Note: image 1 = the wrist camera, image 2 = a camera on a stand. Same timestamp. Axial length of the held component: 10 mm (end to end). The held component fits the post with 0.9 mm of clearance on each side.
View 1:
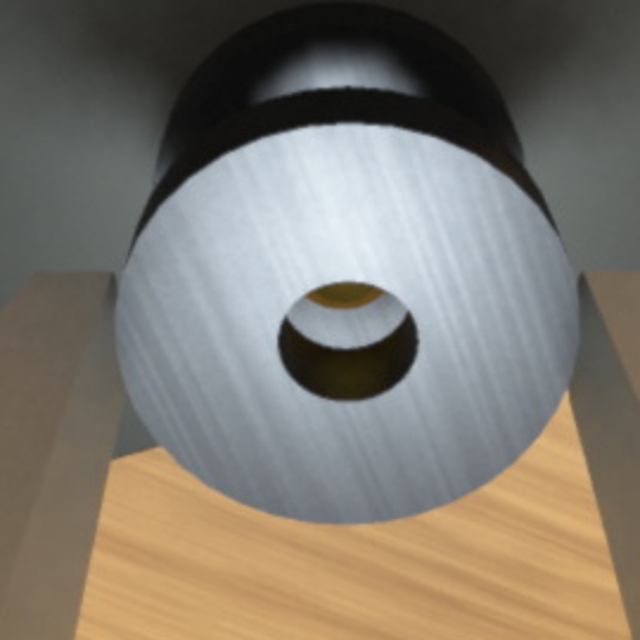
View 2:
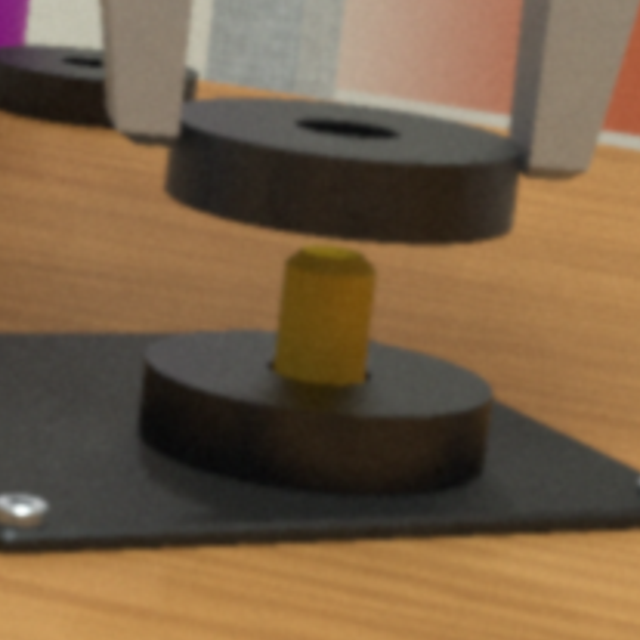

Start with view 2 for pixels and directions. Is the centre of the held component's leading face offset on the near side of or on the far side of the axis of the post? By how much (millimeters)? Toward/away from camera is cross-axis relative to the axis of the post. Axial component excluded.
1 mm to the far side
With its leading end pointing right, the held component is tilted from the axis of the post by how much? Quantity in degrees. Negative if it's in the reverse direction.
0
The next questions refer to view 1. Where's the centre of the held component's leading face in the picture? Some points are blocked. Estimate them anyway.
[346, 291]
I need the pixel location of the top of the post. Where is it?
[343, 270]
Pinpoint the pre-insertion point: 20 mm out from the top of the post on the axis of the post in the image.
[346, 369]
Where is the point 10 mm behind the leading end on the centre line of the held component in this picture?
[348, 341]
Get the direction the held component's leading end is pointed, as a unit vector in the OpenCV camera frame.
[-0.01, -0.46, 0.89]
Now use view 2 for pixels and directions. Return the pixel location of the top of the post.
[332, 251]
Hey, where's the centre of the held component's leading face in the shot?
[338, 207]
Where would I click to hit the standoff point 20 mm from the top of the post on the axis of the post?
[349, 99]
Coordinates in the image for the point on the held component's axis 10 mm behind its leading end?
[346, 131]
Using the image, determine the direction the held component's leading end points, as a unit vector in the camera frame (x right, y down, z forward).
[-0.11, 0.99, 0.13]
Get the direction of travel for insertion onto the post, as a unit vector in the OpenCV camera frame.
[-0.11, 0.99, 0.13]
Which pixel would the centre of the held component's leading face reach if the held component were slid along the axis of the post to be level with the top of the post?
[333, 250]
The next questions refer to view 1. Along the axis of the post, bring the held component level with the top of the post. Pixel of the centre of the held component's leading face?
[345, 266]
